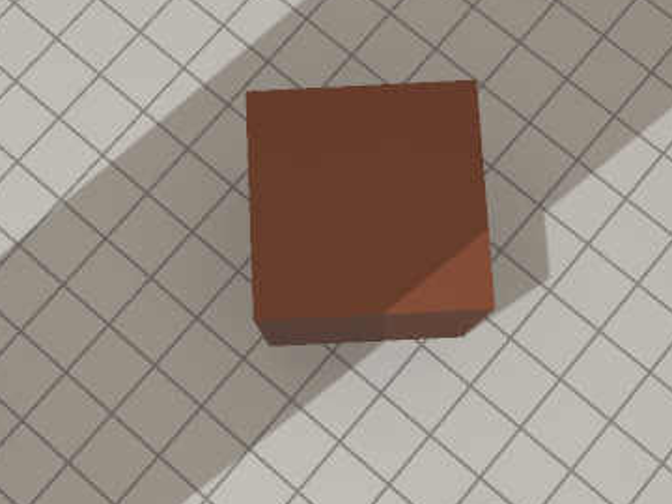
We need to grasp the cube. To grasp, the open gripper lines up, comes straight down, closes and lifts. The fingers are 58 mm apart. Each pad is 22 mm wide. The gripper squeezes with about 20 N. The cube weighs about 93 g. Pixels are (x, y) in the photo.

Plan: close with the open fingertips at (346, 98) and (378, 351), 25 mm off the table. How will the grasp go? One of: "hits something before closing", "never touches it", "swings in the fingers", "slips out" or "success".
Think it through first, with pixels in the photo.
Way in: clear.
The fingers overlap it by 22 mm from their tips.
Width at the pads: 48 mm
Once gripped, the pads press on it head-on.
Weight: about 93 g
Center of mass: (363, 225), 1 mm horizontally from the middle of where it's gripped
The pads can hold that.
Answer: success
